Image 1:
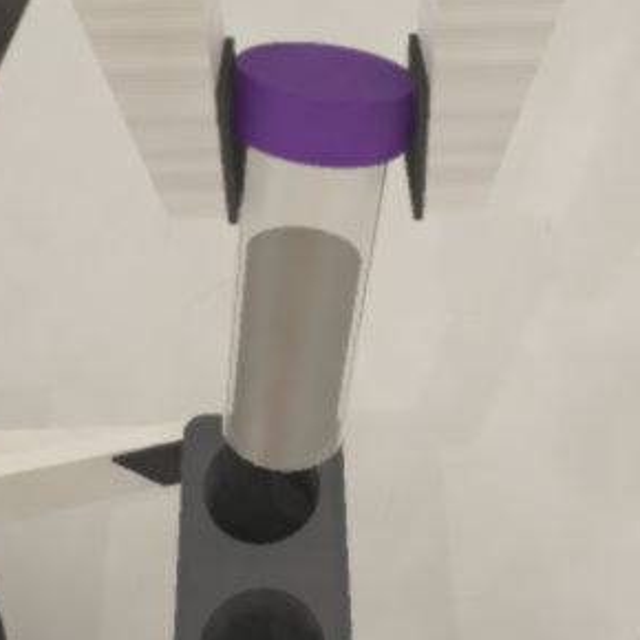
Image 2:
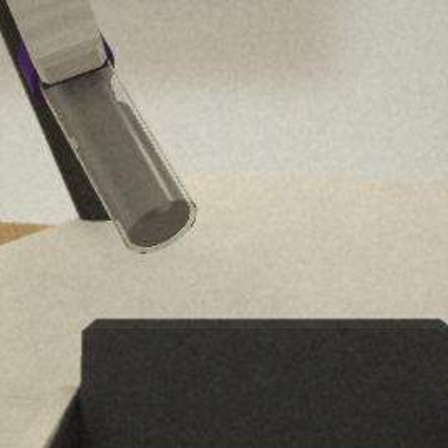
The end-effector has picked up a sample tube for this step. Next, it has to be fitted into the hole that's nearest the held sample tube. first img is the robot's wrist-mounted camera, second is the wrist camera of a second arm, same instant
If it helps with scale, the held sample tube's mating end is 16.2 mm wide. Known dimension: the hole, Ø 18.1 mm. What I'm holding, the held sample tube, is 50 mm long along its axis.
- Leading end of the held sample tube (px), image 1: (282, 433)
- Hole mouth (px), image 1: (261, 486)
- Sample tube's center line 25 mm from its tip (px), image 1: (302, 273)
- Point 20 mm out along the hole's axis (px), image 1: (256, 437)
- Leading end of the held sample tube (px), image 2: (163, 231)
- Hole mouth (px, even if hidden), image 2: (162, 329)
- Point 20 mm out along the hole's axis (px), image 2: (163, 228)
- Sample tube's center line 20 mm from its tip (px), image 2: (120, 155)
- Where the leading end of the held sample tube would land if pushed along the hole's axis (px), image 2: (163, 333)
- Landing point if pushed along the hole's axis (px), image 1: (284, 484)
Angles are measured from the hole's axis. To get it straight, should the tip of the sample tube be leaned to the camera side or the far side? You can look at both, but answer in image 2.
Lean it 9° to the far side.
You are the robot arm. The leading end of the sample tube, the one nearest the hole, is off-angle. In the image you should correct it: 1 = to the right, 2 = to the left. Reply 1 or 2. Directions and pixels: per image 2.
2
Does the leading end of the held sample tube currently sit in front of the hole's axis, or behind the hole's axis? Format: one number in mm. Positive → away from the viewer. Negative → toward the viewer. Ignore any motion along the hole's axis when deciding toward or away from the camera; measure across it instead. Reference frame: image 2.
3
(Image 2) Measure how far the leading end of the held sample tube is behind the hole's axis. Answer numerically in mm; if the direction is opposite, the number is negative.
3
